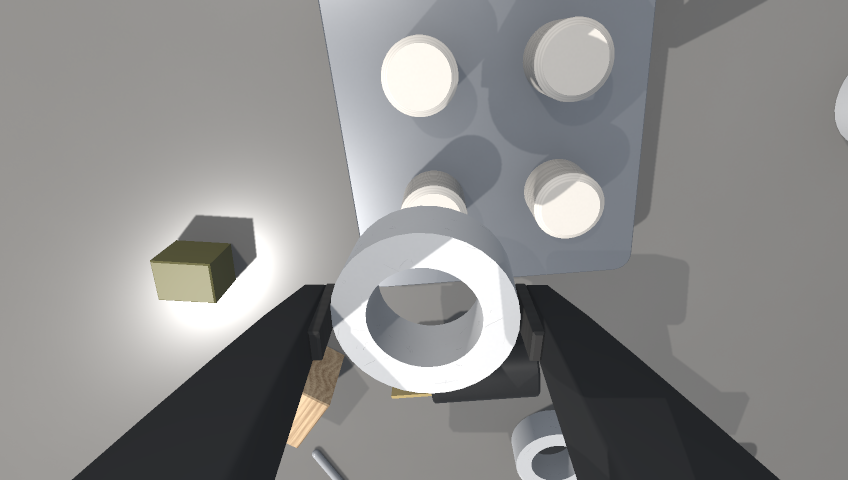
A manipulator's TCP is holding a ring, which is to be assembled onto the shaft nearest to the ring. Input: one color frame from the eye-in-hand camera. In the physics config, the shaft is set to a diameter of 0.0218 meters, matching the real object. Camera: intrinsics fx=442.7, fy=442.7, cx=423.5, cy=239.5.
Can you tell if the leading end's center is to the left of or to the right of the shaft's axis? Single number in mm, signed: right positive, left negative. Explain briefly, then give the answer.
Leading end at [428, 282], shaft at [433, 220]
Gap along the axis ≈ 37.9 mm
Pushed straight on, it lands at [430, 222]
Its miss has a component of 2.8 px left
Scale that way ≈ 3.17 px/mm
Offset = 2.8 / 3.17 = 0.9 mm
Final answer: -0.9
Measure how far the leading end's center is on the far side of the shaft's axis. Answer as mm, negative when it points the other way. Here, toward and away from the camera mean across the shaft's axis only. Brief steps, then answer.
Leading end at [428, 282], shaft at [433, 220]
Gap along the axis ≈ 37.9 mm
Pushed straight on, it lands at [430, 222]
Its miss has a component of 2.4 px to the far side
Scale that way ≈ 2.94 px/mm
Offset = 2.4 / 2.94 = 0.8 mm
Final answer: 0.8
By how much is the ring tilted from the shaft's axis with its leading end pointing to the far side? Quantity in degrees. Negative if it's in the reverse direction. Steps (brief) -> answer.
Leading end at [428, 282]
10 mm back along its center line: [425, 305]
If it were straight, that would be at [428, 305]
The difference has a component of 0.1 px to the far side
At about 3.91 px/mm, that's 0.1 / 3.91 = 0.0 mm
Its back end leans asin(0.0 / 10) = 0° that way
Final answer: 0
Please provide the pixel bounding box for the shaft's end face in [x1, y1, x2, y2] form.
[405, 193, 461, 246]
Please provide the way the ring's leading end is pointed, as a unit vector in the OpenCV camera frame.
[0.08, -0.41, 0.91]
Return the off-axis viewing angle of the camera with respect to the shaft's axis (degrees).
22
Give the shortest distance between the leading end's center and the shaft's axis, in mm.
1.2
